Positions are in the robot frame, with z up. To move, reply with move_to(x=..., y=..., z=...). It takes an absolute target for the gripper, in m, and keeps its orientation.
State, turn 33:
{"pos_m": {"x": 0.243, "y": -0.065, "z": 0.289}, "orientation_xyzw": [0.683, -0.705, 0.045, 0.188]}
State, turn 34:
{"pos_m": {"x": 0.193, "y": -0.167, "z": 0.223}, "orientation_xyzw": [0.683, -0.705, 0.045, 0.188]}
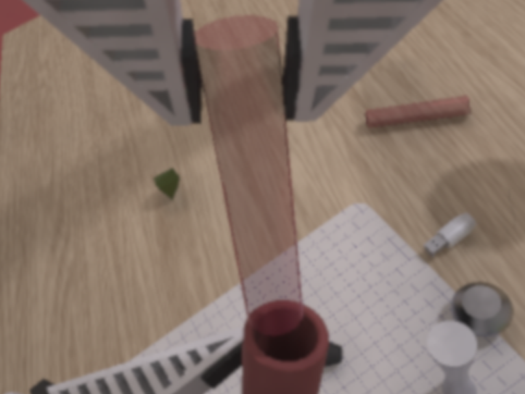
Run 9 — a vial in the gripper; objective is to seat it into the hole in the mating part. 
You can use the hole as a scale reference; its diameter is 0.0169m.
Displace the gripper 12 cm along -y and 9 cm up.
move_to(x=0.193, y=-0.287, z=0.313)
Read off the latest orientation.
[0.683, -0.705, 0.045, 0.188]
